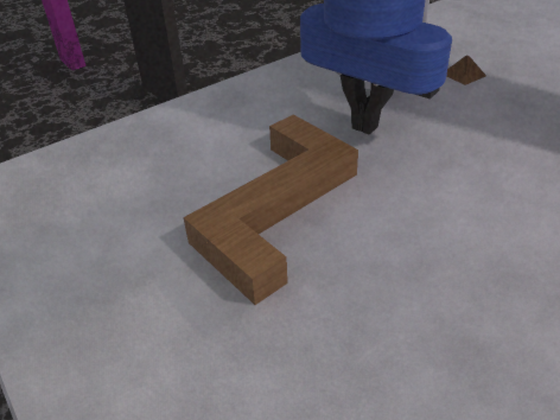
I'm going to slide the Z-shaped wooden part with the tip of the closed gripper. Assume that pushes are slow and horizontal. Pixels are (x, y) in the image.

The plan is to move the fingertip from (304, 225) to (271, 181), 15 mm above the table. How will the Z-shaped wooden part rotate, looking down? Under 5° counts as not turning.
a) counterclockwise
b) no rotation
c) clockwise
b
